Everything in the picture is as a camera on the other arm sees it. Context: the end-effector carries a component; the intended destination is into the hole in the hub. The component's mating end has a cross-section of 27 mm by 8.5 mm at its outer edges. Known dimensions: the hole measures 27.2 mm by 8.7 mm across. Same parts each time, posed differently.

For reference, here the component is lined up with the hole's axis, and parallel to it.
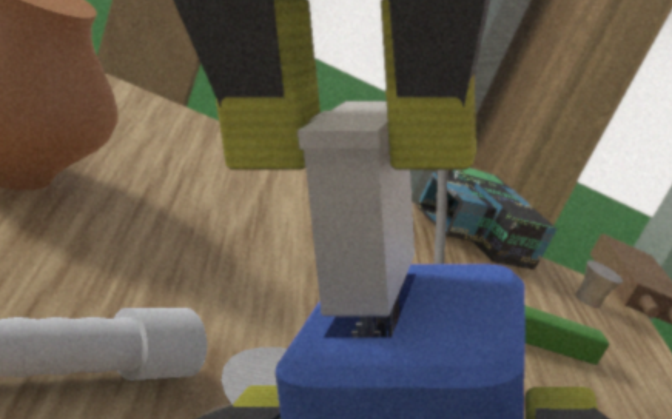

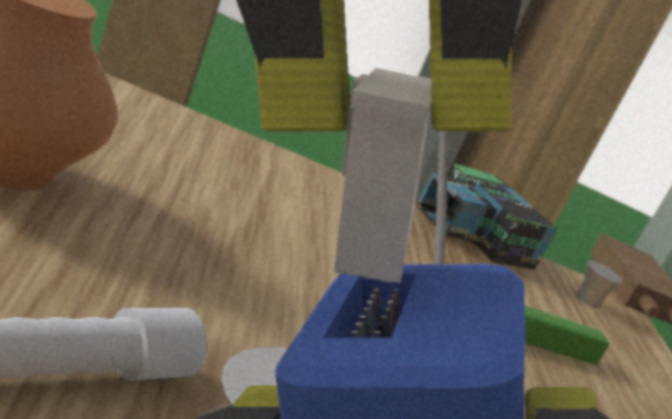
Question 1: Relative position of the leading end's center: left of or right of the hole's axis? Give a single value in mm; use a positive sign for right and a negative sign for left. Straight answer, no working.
+0.8
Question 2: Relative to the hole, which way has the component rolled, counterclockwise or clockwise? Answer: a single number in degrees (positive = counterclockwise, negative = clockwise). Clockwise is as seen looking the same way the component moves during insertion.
+4
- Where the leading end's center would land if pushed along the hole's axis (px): (379, 291)

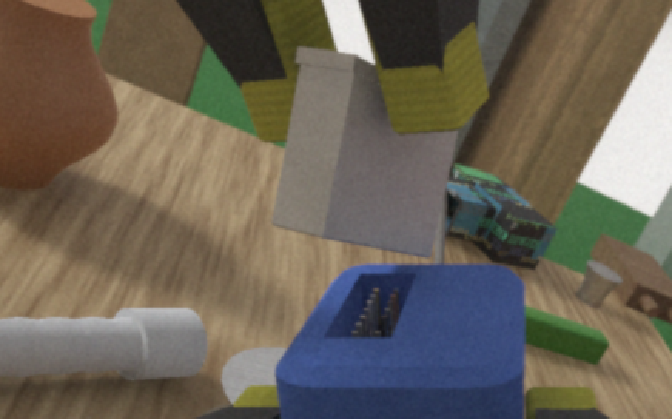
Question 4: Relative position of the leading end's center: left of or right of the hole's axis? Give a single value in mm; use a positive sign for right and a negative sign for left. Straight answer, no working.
-1.7
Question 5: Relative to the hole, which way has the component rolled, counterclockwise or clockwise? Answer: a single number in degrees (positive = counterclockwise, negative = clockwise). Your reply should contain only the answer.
-27
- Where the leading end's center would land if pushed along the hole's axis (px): (361, 290)

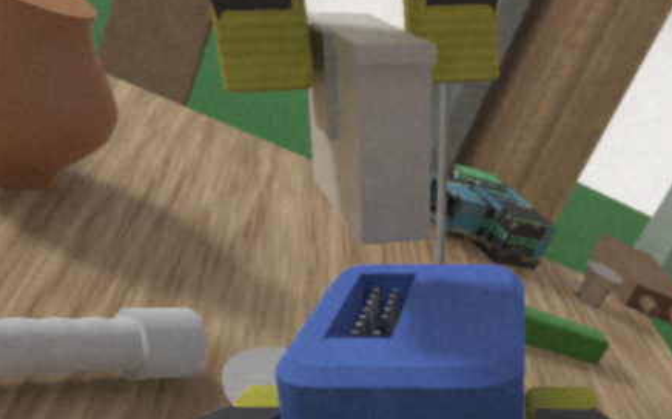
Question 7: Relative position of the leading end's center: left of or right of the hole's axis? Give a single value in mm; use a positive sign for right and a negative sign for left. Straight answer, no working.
0.0
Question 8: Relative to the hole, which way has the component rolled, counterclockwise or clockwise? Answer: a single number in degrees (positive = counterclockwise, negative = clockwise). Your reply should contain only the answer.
+24
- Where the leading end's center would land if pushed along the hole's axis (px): (374, 302)

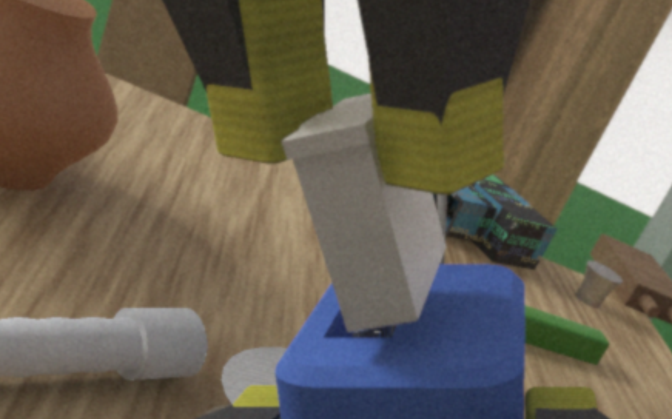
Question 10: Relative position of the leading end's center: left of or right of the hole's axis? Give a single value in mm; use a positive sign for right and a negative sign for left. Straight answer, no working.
+3.9
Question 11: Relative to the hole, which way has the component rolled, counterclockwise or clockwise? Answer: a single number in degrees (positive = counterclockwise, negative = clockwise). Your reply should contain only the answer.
-2
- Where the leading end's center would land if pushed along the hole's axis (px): (404, 321)

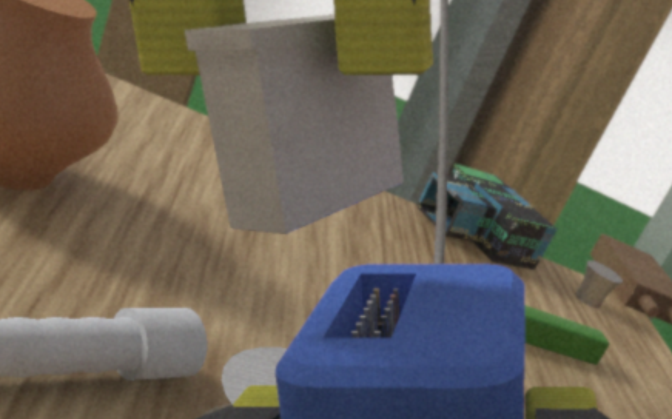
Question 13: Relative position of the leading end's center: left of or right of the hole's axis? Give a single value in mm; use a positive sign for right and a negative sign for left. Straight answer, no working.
-5.6
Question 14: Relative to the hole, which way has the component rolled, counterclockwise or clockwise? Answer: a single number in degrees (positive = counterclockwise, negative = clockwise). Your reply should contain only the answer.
-24
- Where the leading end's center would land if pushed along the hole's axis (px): (333, 303)

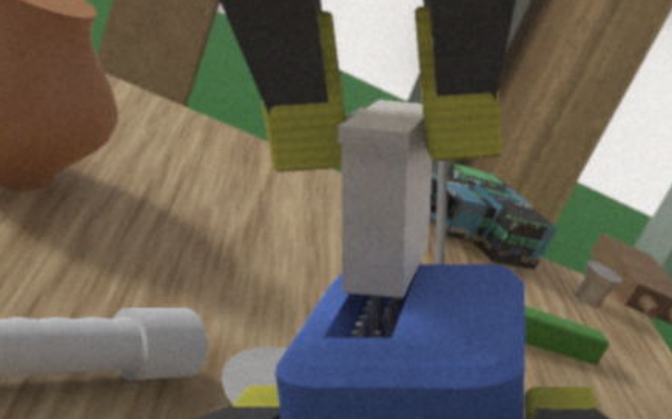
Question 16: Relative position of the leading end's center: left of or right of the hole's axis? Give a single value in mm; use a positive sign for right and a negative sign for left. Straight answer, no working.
+2.5
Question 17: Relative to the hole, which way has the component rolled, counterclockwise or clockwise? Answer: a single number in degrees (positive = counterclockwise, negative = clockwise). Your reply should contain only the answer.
-2
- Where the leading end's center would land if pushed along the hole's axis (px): (389, 275)

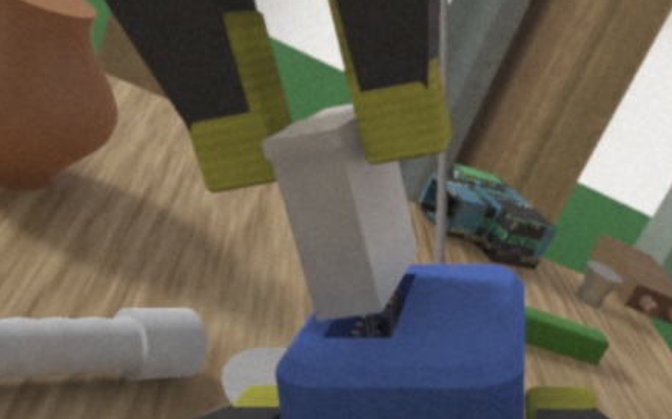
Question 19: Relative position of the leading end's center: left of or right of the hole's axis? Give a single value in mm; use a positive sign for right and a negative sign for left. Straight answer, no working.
0.0
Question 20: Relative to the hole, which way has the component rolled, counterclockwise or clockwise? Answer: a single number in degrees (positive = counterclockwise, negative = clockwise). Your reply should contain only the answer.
-3
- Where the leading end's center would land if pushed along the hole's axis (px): (374, 302)
